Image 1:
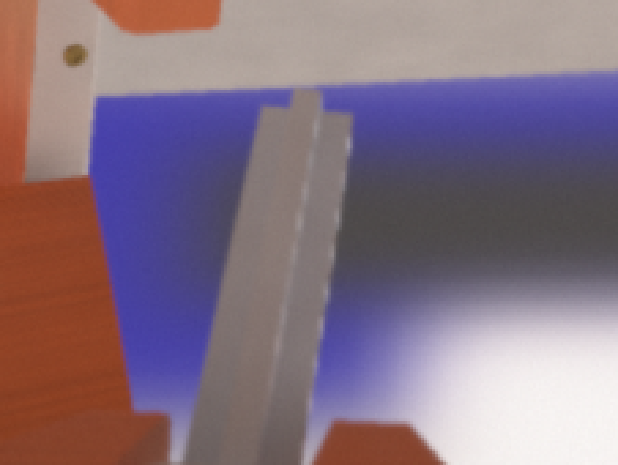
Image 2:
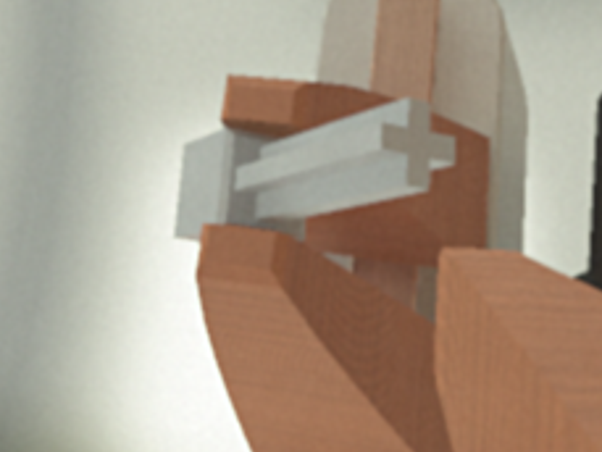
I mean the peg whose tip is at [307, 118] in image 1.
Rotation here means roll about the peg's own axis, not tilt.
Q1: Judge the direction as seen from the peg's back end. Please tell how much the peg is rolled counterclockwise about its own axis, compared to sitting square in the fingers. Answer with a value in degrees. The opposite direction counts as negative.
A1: -4
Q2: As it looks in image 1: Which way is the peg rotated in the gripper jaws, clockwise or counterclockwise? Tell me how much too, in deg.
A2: 4 degrees clockwise
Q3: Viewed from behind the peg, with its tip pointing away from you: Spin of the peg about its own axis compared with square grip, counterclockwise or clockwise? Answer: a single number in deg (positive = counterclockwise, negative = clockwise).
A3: -4
